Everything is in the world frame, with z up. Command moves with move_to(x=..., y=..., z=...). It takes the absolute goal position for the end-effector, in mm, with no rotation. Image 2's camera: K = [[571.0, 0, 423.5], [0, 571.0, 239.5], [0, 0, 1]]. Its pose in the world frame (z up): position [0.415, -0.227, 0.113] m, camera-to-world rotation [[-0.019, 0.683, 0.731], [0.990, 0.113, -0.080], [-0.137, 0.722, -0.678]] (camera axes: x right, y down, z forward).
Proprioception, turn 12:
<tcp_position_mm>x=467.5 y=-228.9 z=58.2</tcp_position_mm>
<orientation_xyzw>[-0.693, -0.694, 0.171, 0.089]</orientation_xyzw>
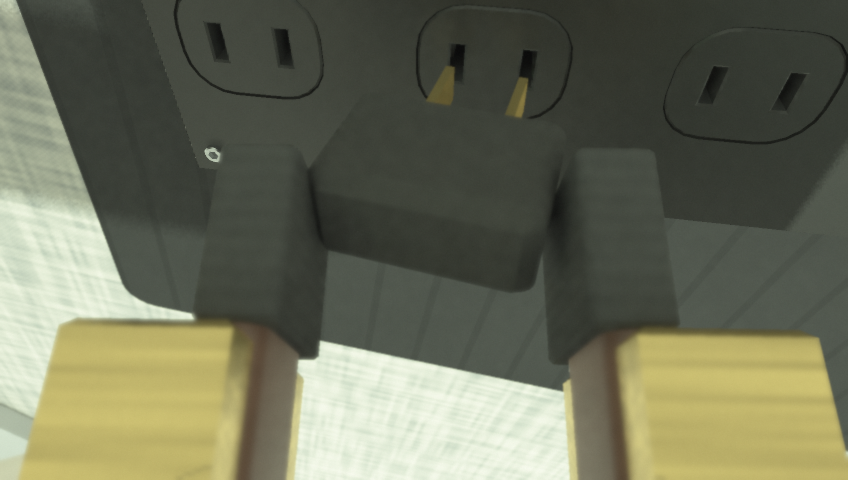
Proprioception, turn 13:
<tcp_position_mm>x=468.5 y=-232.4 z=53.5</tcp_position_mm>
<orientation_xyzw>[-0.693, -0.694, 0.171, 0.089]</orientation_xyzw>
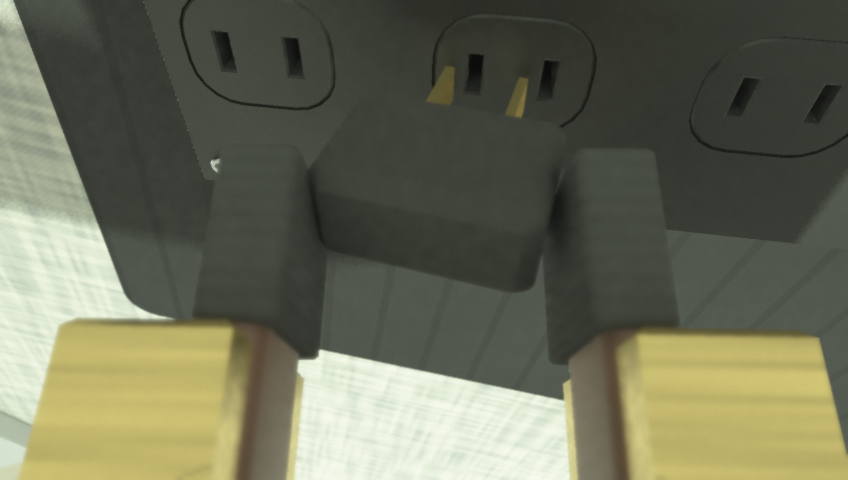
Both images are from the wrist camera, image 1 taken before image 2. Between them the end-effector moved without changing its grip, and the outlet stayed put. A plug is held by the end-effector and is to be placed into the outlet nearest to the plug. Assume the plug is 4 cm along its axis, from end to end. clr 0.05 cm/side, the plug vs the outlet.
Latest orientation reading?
[-0.693, -0.694, 0.171, 0.089]

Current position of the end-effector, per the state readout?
x=468.5 y=-232.4 z=53.5
